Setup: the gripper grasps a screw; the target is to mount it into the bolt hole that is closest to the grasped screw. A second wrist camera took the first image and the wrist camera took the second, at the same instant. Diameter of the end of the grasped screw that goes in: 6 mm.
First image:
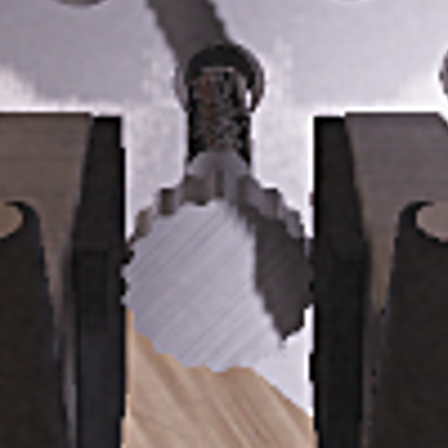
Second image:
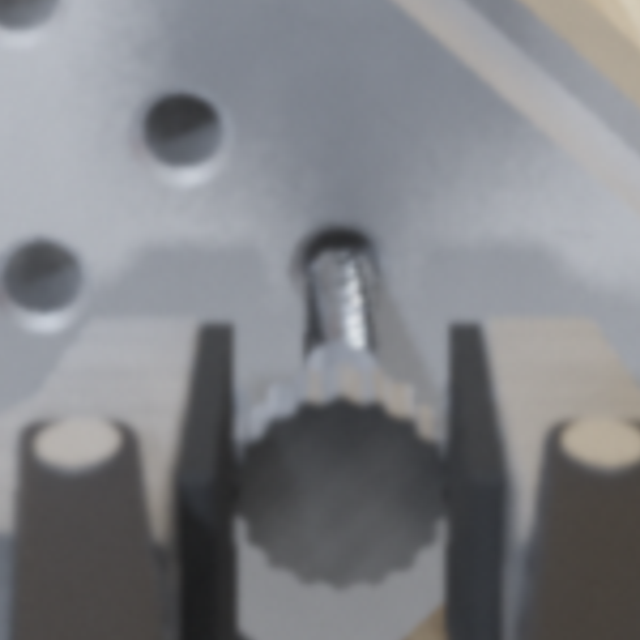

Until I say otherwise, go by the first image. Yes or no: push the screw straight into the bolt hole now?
Yes. It's lined up and straight, so push it straight in.
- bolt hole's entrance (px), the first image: x=219, y=83
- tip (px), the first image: x=218, y=93
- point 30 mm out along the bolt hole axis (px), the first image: x=212, y=263
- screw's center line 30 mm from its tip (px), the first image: x=218, y=279
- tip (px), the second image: x=341, y=280
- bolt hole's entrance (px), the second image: x=340, y=269
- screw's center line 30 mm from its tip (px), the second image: x=341, y=485
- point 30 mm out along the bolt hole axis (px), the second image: x=348, y=468
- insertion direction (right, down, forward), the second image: [-0.02, -0.23, 0.97]
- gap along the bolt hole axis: 2.0 mm
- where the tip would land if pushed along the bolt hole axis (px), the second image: x=340, y=269
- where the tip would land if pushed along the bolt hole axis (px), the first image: x=219, y=83
